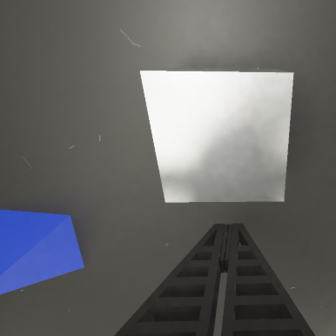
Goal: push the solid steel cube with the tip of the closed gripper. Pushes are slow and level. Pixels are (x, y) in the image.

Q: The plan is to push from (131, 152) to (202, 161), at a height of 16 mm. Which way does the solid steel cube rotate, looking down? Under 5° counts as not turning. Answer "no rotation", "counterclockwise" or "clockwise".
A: counterclockwise
